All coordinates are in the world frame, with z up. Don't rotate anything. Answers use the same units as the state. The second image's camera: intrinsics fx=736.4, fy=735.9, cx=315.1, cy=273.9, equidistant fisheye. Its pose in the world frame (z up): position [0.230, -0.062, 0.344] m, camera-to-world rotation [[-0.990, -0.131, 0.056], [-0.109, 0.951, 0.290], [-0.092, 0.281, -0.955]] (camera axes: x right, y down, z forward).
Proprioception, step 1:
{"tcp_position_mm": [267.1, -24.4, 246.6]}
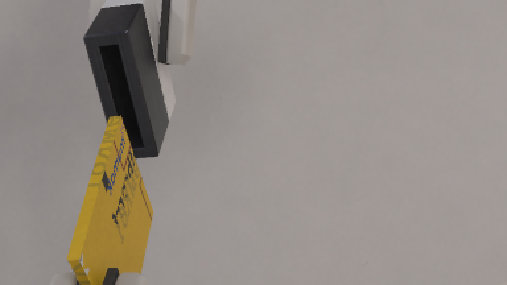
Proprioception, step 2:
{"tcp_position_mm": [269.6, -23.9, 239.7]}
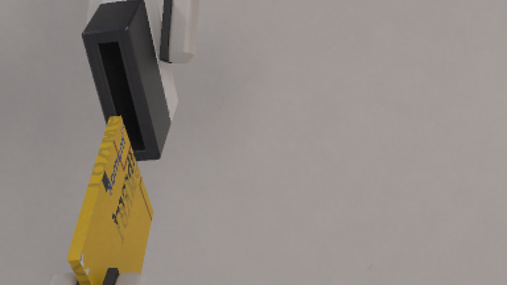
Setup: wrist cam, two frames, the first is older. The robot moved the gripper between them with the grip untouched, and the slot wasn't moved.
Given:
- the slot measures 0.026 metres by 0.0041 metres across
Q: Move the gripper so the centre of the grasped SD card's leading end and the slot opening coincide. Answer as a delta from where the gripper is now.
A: [8.6, -10.6, -15.8]

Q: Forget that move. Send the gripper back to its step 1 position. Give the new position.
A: [267.1, -24.4, 246.6]
